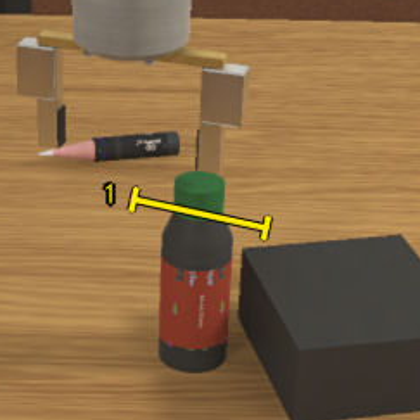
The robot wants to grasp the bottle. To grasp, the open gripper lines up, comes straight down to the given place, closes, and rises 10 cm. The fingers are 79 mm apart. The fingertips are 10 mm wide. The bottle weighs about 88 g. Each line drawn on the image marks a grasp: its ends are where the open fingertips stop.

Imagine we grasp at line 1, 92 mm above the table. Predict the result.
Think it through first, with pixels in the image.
Open fingertips: [133, 199] and [266, 228]
Way in: clear.
The fingers overlap it by 21 mm from their tips.
Width at the pads: 28 mm
Once gripped, the pads press on it about 10° from head-on.
Weight: about 88 g
Center of mass: [195, 280], 2 mm horizontally from the middle of where it's gripped
The pads can hold that.
Answer: It's held firmly, and lifts cleanly.
